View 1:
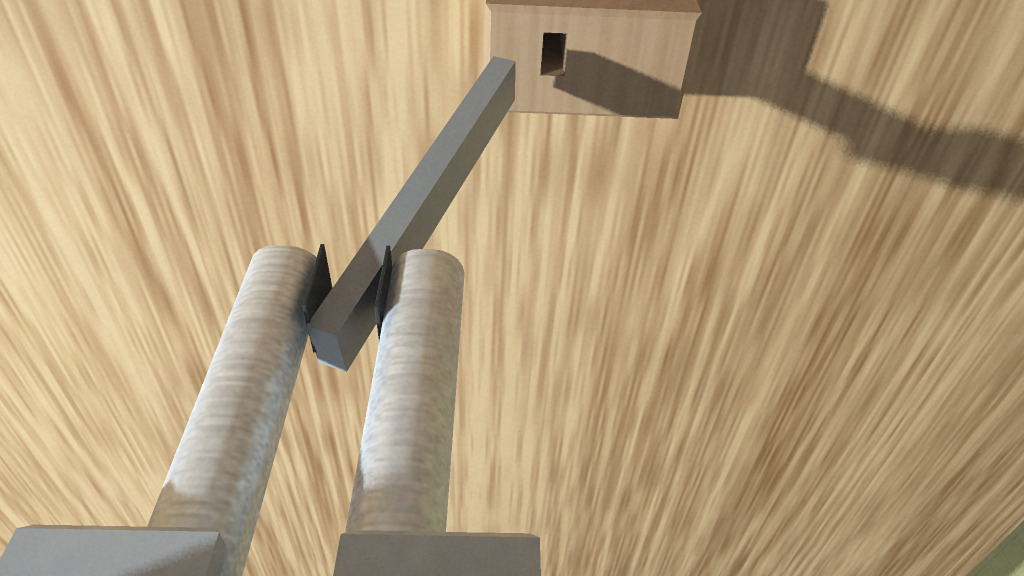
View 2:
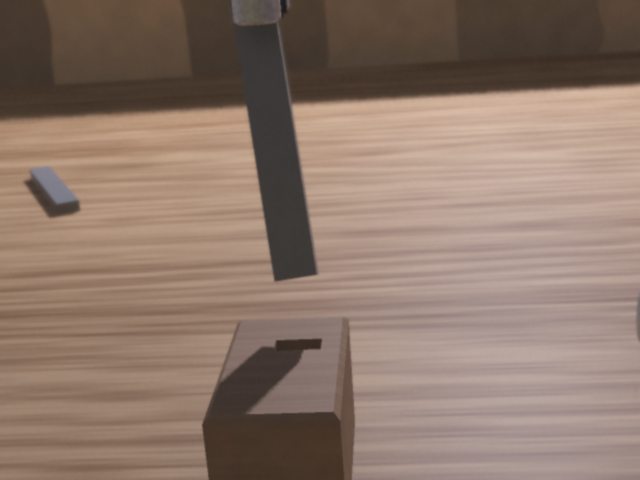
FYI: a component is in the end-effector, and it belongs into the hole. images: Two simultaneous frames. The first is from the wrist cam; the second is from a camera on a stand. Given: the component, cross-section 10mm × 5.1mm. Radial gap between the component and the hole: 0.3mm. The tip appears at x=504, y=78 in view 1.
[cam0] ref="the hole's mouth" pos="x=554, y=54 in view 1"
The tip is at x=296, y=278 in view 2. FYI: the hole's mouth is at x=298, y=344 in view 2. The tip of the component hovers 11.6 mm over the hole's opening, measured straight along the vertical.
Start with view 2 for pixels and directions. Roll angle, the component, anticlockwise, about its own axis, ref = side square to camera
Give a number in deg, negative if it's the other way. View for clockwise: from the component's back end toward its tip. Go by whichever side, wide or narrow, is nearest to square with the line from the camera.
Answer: -7

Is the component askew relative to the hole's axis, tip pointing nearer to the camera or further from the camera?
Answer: Nearer

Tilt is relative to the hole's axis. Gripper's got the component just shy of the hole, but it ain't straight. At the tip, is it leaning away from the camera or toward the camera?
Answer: Toward

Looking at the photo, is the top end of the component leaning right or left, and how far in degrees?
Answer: Left, 4°

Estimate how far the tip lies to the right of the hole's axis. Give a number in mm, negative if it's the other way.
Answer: 1

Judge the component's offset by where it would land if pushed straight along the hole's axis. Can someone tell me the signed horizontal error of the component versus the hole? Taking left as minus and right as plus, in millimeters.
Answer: +1 mm

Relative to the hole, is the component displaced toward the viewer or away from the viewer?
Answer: Away from the viewer

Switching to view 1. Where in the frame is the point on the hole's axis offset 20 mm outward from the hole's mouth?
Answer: x=557, y=98

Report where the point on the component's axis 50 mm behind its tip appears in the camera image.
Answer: x=405, y=229

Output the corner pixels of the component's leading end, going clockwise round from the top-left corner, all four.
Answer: x=493, y=56, x=515, y=61, x=514, y=99, x=493, y=94

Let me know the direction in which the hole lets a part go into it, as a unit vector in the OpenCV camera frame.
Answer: [0.00, -0.69, 0.72]

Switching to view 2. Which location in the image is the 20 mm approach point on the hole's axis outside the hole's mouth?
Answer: x=291, y=261

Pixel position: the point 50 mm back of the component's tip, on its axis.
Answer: x=263, y=67

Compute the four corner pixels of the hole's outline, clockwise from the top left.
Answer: x=276, y=340, x=322, y=338, x=320, y=349, x=273, y=350

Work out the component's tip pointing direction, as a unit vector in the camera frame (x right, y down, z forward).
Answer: [0.16, 0.99, -0.03]

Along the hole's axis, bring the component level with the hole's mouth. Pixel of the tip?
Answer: x=300, y=323

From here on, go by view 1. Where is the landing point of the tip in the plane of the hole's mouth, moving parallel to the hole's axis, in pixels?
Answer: x=504, y=54
